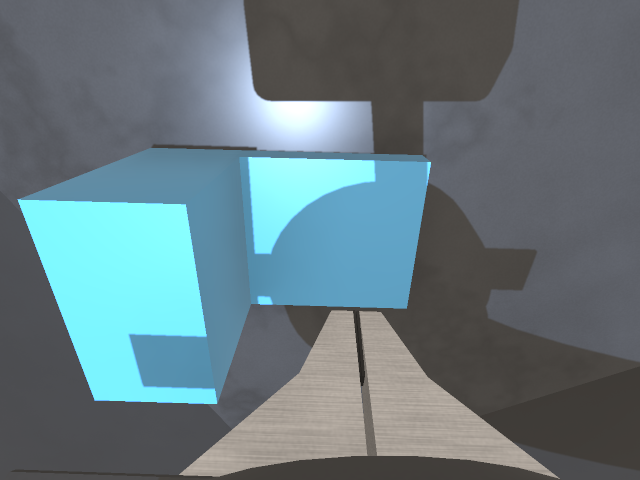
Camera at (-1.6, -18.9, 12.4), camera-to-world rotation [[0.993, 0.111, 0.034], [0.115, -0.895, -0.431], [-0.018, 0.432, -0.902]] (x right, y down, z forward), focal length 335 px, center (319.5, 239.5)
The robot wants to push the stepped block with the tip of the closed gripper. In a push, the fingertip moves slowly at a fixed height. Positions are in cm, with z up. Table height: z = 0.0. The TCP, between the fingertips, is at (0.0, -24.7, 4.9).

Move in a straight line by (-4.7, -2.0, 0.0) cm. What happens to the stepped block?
It slides, and turns clockwise by about 25° (seen from above).
